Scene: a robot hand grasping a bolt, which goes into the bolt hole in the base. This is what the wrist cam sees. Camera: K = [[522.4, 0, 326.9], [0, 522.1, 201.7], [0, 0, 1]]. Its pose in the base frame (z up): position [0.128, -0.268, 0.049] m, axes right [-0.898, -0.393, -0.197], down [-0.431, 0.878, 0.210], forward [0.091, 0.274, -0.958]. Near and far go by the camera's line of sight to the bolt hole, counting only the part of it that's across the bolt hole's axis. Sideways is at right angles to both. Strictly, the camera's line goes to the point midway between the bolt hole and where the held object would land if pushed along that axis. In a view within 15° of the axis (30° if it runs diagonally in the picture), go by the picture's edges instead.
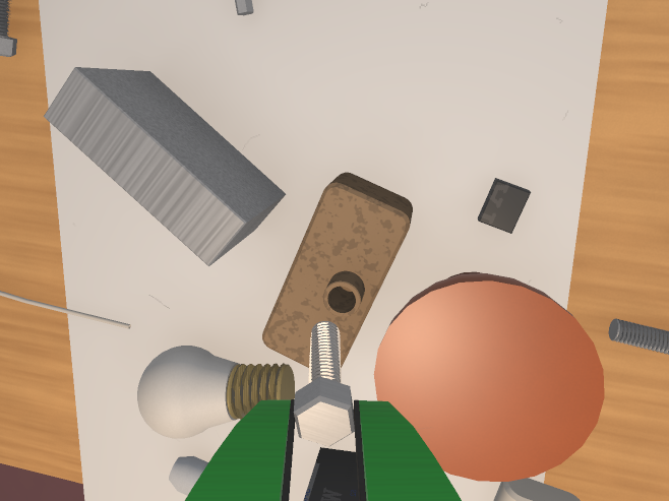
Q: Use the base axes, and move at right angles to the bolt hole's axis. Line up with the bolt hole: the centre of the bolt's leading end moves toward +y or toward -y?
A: +y
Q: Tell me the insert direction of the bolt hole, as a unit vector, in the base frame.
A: [0.00, 0.00, -1.00]
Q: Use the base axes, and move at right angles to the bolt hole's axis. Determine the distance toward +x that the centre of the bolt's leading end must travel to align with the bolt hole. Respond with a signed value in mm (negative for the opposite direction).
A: -1
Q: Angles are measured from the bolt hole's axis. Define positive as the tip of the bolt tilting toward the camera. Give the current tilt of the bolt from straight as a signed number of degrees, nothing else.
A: 4
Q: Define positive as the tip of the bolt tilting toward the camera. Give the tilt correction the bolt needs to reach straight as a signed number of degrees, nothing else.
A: -4
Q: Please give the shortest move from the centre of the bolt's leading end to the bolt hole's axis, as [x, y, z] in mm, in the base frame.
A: [-0.6, 0.9, 0.0]
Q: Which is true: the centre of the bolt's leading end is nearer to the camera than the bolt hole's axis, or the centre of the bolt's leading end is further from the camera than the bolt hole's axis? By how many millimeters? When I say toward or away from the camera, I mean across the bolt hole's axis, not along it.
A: 1 mm nearer
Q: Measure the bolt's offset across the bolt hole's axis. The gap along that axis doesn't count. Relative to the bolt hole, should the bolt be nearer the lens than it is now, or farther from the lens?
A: Farther
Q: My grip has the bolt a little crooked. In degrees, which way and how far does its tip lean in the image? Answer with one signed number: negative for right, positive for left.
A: 14°
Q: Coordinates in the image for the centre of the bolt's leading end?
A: (325, 332)
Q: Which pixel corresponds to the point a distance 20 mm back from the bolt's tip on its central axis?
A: (325, 370)
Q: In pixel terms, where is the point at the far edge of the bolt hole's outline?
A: (336, 311)
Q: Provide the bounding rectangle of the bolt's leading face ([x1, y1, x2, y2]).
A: [311, 320, 339, 343]
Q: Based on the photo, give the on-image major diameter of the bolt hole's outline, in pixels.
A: 29
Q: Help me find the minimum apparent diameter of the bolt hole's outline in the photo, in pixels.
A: 26
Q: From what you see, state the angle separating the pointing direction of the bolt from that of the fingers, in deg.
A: 0
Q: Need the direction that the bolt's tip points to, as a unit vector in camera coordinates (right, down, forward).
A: [0.00, -0.36, 0.93]
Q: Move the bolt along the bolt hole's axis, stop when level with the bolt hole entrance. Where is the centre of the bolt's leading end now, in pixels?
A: (341, 297)
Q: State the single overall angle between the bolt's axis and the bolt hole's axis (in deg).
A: 14
